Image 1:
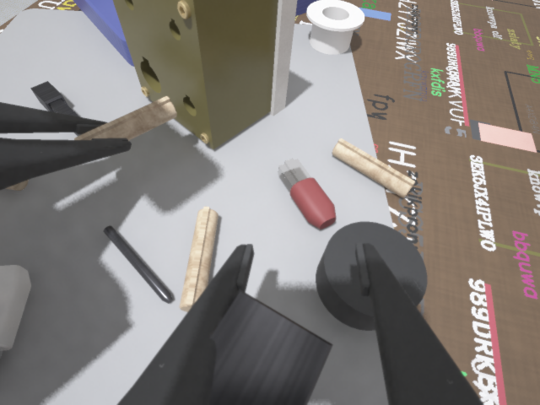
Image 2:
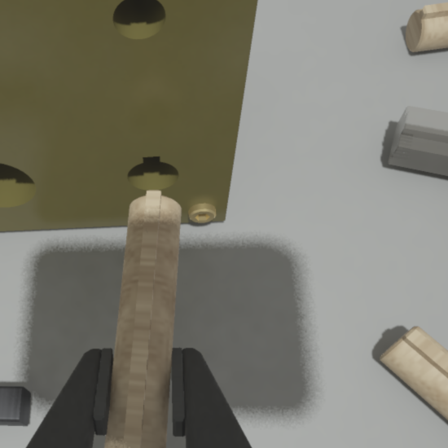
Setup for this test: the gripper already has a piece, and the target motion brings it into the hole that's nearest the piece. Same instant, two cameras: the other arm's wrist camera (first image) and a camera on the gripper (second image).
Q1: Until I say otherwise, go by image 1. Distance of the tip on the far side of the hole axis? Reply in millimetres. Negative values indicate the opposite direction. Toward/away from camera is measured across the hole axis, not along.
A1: -4.3
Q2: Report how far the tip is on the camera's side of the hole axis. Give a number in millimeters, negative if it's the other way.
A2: 4.3
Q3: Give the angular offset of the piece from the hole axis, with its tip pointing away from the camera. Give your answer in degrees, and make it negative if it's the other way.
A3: -4
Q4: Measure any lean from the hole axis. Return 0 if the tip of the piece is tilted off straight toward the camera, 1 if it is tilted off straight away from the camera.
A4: 0
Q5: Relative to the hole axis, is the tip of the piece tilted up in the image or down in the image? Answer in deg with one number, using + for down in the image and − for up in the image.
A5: 3
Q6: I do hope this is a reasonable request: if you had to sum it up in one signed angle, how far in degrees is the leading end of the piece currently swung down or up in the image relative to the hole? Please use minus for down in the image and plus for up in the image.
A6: -3°
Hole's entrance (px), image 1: [189, 106]
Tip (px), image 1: [171, 107]
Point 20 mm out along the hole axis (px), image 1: [157, 124]
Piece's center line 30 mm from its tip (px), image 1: [115, 134]
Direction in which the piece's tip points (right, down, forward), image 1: [0.74, -0.54, 0.40]
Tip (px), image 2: [155, 207]
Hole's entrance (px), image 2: [152, 176]
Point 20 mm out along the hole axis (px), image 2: [153, 264]
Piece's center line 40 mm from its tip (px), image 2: [137, 421]
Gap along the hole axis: 10.6 mm
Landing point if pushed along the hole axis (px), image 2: [154, 160]
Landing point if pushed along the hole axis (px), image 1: [188, 98]
